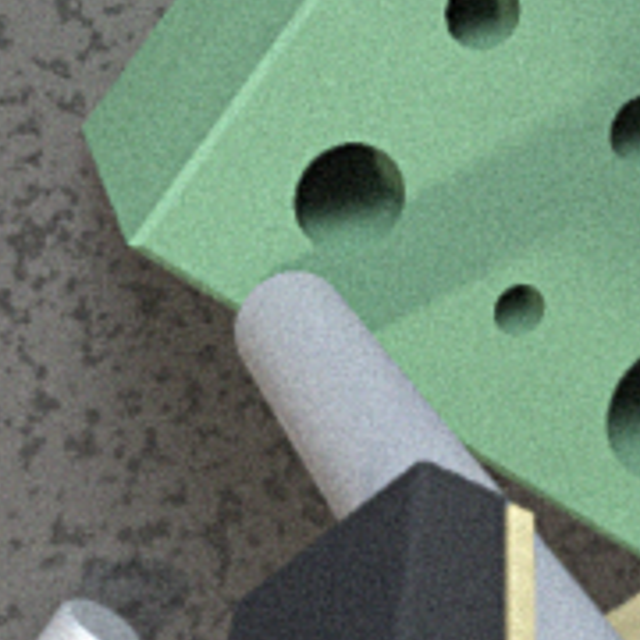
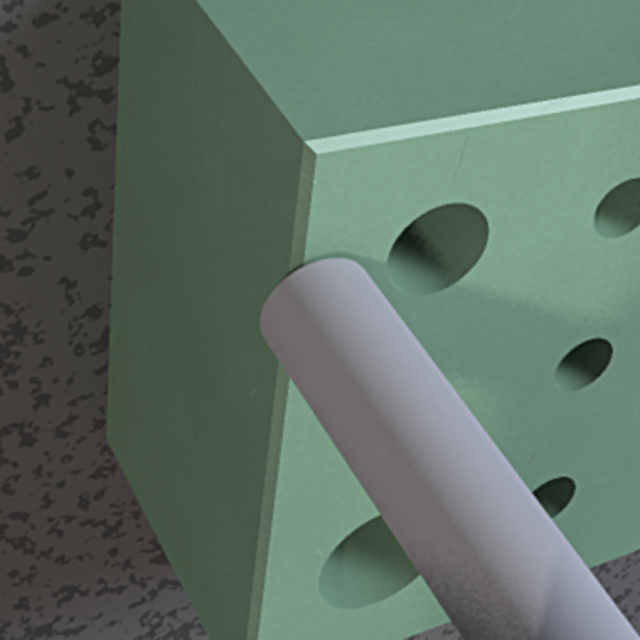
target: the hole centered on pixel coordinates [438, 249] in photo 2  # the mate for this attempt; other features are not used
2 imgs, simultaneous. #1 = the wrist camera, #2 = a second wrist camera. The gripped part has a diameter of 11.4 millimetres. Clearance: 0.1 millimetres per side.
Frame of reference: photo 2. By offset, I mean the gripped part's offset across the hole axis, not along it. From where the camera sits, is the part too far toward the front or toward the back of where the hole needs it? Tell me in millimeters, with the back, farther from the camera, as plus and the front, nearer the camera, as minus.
-5.6 mm
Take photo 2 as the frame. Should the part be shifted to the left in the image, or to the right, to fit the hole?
It should be shifted to the right.
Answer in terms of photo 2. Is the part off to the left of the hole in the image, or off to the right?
It's off to the left.
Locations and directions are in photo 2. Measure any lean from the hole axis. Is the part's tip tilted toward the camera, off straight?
Yes.
